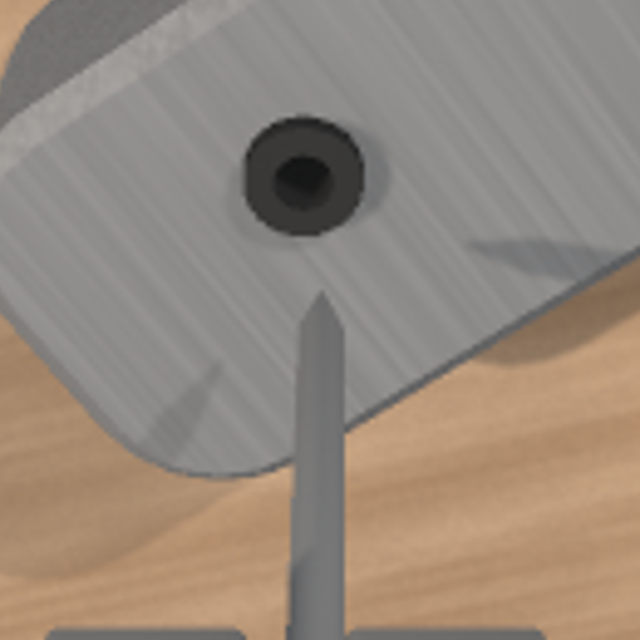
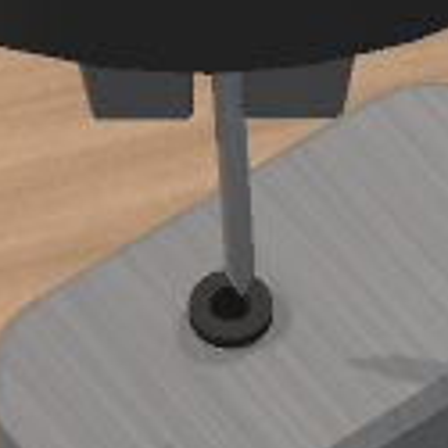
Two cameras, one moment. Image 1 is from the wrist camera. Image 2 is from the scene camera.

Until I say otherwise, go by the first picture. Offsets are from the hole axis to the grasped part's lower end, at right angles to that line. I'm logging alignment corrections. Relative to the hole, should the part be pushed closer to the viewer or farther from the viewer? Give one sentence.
It should be pushed closer to the viewer.
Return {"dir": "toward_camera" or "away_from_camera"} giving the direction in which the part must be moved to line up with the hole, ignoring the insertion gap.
{"dir": "toward_camera"}
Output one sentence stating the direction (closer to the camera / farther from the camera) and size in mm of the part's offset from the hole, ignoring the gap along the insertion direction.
The part is 4 mm farther from the camera.
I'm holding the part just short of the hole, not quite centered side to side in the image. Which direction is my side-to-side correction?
Leftward.
